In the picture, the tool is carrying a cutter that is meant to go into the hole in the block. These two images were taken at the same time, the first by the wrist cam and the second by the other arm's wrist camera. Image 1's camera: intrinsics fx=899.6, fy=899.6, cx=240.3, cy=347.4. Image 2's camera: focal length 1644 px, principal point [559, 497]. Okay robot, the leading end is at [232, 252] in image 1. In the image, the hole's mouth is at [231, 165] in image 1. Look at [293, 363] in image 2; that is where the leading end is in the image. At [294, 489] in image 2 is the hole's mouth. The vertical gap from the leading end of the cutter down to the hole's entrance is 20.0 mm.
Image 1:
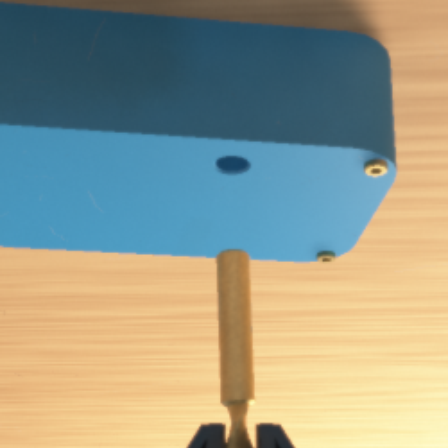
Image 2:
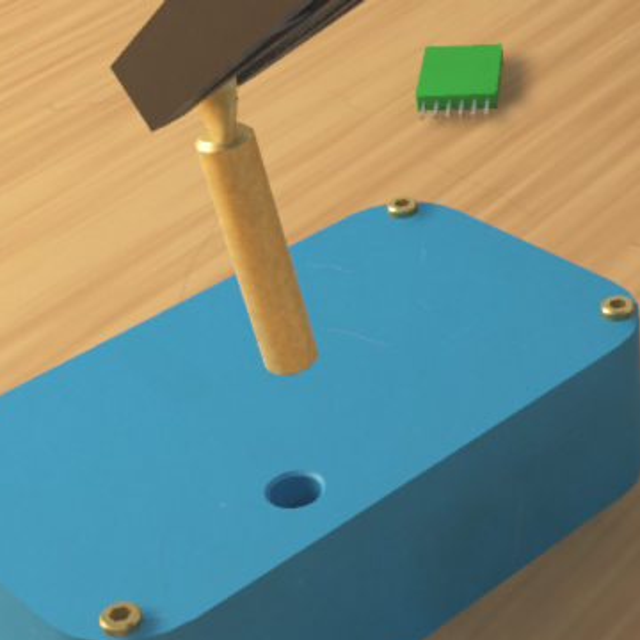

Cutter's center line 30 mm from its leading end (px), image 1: [238, 418]
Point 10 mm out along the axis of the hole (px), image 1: [231, 212]
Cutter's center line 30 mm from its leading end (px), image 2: [217, 112]
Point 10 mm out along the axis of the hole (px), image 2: [281, 422]
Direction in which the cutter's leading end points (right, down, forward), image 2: [0.16, 0.78, 0.60]
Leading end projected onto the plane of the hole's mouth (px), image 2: [319, 502]
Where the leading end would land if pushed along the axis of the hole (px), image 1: [233, 154]

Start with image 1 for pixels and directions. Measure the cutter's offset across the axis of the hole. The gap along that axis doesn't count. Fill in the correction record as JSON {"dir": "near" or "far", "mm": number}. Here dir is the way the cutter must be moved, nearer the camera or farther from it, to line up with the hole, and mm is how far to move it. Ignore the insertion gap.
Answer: {"dir": "far", "mm": 4.3}

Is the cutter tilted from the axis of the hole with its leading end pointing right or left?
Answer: Left

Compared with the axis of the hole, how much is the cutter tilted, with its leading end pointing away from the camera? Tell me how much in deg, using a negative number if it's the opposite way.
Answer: -6

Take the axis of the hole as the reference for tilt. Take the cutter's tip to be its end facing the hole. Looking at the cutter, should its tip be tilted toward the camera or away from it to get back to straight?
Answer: away
